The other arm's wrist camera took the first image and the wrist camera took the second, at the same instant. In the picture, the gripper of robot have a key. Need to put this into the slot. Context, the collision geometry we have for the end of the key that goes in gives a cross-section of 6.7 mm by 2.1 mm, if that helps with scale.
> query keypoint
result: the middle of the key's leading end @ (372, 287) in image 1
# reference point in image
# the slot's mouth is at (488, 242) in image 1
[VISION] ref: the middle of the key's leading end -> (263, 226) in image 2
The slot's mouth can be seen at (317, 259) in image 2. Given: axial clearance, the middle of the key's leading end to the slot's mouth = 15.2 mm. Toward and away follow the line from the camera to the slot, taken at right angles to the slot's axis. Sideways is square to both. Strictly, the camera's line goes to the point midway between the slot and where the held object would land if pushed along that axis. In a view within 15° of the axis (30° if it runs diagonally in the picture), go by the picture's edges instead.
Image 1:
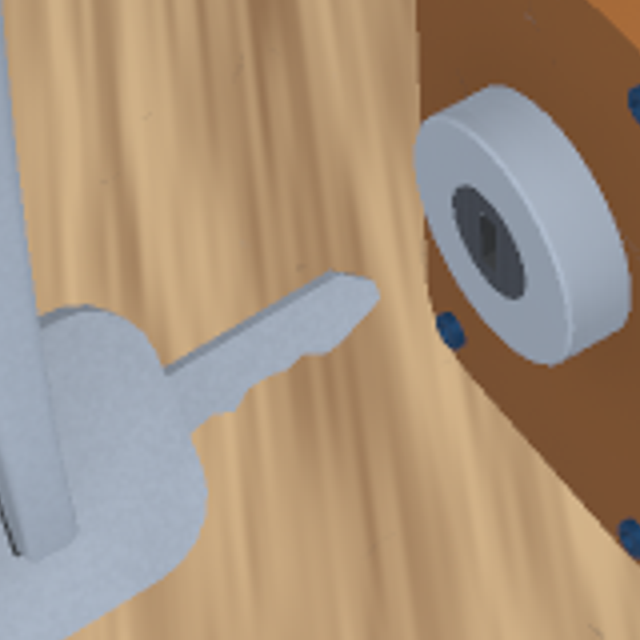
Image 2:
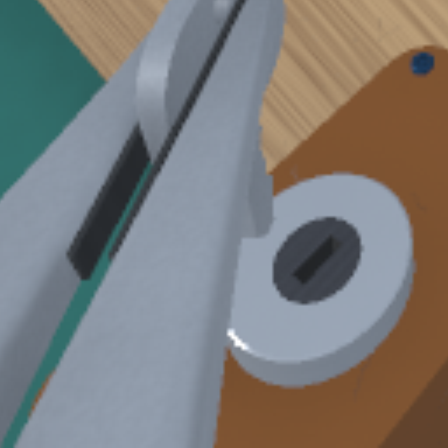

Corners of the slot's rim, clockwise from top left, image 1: (480, 210), (496, 226), (496, 274), (481, 257)
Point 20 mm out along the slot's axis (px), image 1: (320, 334)
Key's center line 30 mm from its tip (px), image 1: (109, 443)
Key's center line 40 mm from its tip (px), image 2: (215, 34)
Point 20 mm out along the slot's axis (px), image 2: (304, 182)
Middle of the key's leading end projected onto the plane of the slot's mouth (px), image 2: (275, 283)
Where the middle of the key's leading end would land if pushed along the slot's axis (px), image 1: (501, 217)
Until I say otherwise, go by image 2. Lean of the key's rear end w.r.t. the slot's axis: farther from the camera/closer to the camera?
Farther
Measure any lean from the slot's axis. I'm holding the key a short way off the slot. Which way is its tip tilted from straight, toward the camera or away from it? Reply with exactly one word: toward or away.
toward
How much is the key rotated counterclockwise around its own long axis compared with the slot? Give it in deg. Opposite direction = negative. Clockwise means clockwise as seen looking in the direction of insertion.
31
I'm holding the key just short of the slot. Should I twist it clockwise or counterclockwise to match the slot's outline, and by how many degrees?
Clockwise, 31 degrees.
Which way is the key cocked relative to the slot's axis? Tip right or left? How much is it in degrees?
Right, 1°
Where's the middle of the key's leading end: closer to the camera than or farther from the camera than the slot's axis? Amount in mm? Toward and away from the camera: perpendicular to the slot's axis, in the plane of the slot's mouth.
Closer, 1 mm
